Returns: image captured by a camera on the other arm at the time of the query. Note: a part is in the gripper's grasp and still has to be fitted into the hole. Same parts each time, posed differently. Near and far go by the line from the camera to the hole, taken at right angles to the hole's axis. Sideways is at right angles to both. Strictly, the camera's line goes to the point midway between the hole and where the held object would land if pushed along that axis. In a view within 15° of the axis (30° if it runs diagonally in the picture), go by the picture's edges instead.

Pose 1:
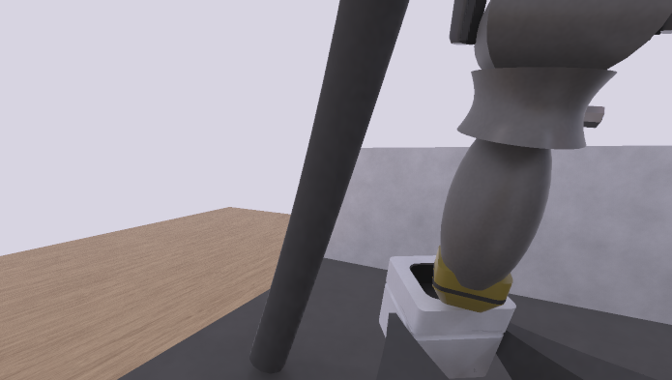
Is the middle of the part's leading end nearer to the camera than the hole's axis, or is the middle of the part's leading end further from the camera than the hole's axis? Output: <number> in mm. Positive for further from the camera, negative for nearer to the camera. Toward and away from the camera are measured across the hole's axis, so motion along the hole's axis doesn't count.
-10

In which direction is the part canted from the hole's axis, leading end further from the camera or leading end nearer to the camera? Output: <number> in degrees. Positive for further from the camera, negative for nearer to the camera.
-4

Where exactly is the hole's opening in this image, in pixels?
[446, 279]

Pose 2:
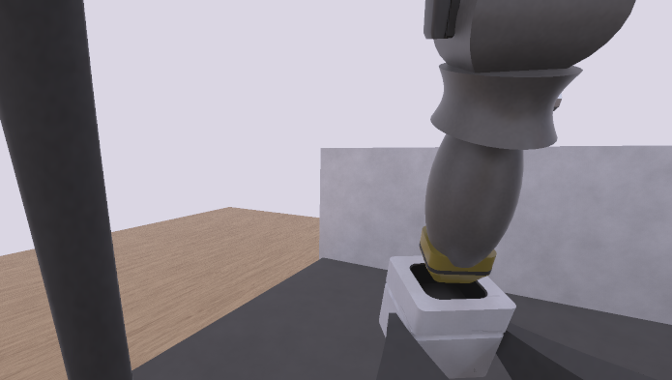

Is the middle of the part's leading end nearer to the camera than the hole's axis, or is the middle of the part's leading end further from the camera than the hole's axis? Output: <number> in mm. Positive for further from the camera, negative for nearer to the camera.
0

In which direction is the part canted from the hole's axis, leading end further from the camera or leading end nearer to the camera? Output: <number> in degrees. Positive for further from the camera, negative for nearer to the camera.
5

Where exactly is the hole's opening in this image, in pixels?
[446, 279]

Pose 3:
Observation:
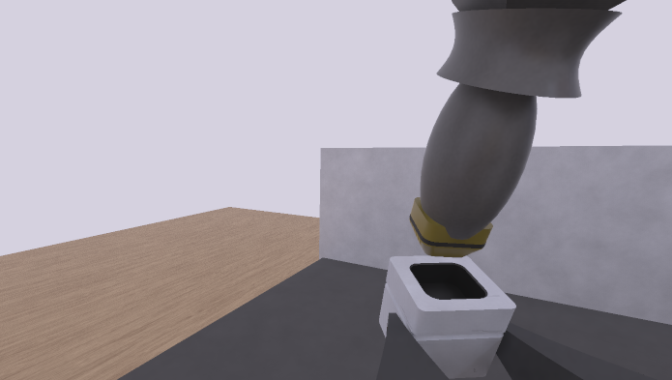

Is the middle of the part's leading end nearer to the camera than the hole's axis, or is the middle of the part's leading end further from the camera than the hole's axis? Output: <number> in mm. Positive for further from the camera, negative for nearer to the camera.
-3

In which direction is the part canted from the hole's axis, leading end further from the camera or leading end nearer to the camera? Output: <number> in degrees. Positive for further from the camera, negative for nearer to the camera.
3

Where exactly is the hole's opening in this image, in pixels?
[446, 279]

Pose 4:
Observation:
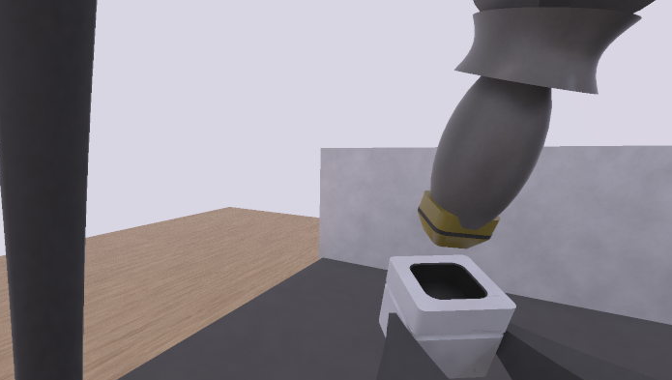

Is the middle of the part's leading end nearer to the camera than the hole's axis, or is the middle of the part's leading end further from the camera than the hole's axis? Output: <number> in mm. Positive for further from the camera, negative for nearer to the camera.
3

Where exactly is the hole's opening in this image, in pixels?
[446, 279]

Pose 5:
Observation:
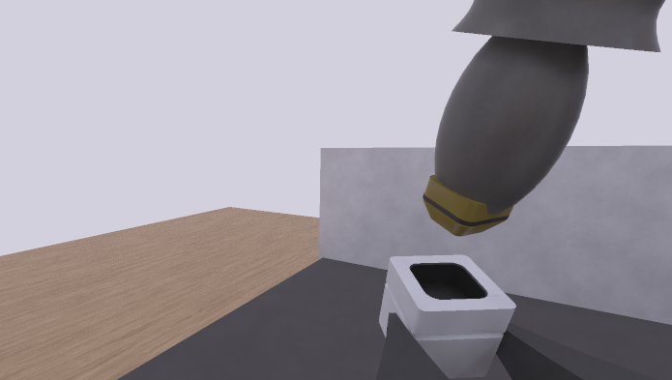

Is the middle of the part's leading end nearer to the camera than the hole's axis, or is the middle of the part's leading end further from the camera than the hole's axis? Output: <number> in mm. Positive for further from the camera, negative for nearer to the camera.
-2

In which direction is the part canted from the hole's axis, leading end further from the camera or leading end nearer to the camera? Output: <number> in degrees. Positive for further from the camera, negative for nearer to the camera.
3

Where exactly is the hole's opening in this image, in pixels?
[446, 279]

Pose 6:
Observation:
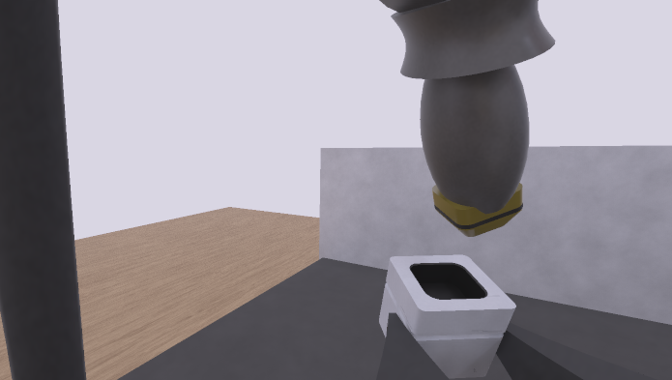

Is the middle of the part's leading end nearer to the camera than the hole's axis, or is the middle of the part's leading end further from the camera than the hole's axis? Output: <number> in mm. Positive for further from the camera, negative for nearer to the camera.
2

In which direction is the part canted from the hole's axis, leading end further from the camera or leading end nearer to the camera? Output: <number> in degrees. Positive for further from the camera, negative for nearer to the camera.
14

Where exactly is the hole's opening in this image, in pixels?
[446, 279]

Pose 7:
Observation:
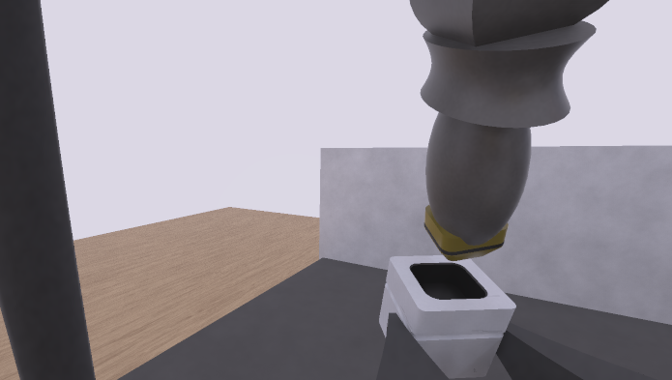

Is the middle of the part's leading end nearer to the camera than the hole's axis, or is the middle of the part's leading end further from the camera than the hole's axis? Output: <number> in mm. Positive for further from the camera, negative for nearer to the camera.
2

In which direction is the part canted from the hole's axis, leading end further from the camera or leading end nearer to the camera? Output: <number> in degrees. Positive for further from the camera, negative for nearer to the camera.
14

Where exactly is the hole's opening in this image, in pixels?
[446, 279]

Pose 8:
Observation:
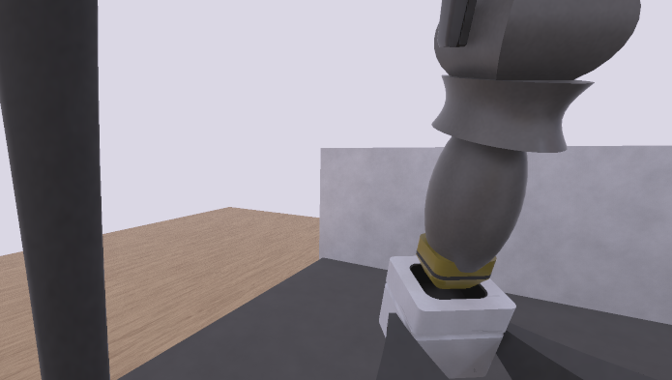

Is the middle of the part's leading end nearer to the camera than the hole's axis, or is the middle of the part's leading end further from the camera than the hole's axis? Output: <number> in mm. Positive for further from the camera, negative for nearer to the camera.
0

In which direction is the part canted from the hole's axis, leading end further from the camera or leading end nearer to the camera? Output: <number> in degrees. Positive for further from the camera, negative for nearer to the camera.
0

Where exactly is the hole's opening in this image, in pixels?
[446, 279]
